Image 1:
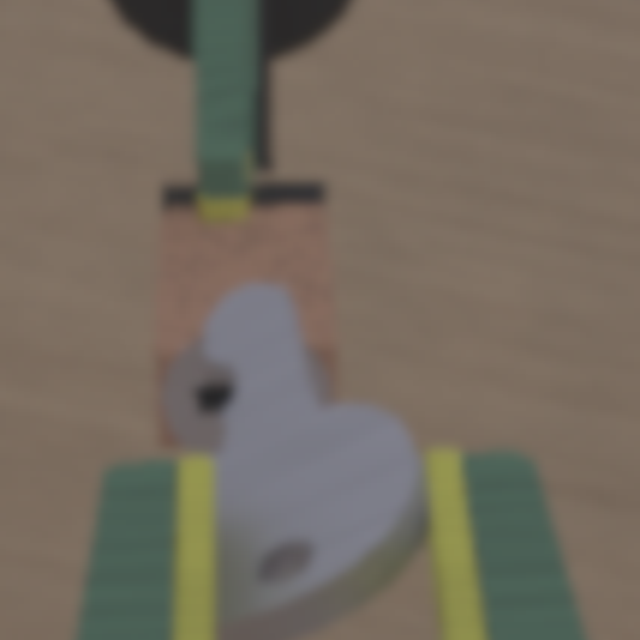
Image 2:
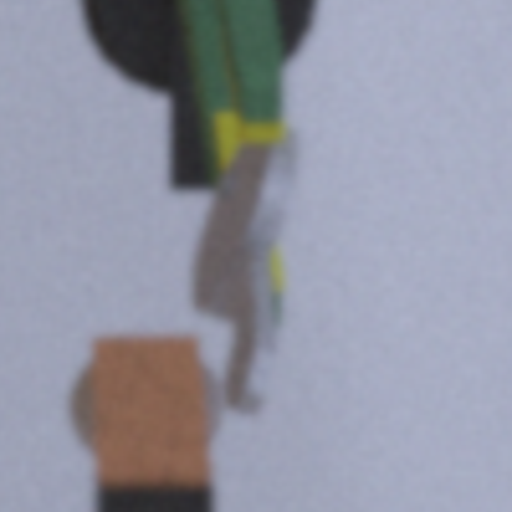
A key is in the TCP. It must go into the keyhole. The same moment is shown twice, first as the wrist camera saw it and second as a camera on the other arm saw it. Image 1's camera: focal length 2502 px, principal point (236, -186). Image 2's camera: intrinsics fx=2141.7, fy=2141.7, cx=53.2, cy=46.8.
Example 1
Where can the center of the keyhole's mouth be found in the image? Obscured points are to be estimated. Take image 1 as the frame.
(247, 397)
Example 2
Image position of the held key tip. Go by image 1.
(243, 298)
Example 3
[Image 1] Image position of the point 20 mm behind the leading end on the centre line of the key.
(268, 436)
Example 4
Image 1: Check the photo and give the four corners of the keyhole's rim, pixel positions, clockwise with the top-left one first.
(195, 384), (297, 382), (298, 410), (196, 413)
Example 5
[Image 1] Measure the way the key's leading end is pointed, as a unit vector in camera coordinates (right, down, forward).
[-0.09, -0.29, 0.95]
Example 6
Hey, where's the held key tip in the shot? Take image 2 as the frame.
(251, 403)
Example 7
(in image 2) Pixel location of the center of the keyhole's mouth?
(146, 407)
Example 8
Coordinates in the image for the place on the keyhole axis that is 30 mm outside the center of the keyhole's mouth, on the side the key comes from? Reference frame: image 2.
(138, 249)
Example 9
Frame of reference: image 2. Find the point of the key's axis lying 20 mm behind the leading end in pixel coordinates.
(246, 279)
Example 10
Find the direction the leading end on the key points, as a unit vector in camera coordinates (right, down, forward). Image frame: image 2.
[-0.06, 0.44, -0.89]
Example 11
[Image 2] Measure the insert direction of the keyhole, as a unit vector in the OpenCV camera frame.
[-0.01, 0.37, -0.93]
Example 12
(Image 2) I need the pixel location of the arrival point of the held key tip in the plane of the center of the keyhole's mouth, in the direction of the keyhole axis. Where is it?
(251, 405)
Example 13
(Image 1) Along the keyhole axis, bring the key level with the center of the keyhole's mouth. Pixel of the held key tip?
(243, 297)
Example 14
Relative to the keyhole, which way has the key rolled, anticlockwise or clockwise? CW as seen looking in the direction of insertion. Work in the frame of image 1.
anticlockwise
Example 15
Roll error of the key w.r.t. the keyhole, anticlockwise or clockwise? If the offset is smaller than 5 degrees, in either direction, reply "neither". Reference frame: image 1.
anticlockwise
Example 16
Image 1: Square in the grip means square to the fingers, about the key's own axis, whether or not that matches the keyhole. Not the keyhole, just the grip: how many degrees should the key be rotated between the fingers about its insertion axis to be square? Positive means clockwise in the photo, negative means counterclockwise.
23°
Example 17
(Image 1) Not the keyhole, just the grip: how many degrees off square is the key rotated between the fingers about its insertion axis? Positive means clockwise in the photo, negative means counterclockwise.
-23°
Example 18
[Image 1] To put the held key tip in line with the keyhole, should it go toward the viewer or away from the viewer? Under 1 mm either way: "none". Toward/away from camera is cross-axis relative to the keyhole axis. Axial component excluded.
away
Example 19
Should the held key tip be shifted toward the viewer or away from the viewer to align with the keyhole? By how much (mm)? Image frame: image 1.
away, 9 mm
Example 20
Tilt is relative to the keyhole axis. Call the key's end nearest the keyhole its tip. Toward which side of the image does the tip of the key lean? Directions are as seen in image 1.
Left
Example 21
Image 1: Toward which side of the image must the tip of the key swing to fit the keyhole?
Right
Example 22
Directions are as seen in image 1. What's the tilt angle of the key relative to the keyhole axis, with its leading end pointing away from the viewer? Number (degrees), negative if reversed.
3
